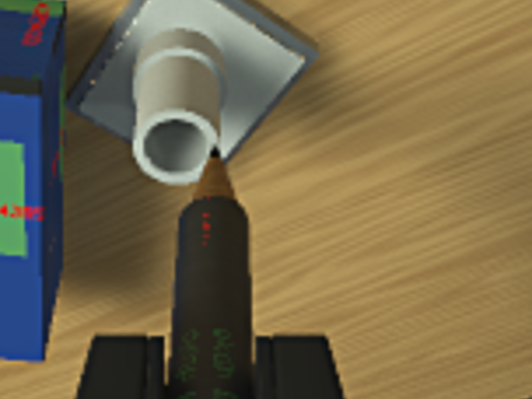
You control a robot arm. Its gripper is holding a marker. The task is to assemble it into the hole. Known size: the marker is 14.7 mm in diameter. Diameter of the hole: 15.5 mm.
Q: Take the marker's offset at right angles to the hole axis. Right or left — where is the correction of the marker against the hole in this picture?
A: Left
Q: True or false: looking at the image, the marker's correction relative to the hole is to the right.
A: False
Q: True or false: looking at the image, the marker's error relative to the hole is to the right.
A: True
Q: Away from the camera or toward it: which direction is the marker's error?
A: Toward the camera.
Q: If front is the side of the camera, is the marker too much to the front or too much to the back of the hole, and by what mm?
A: Too much to the front, 6 mm.
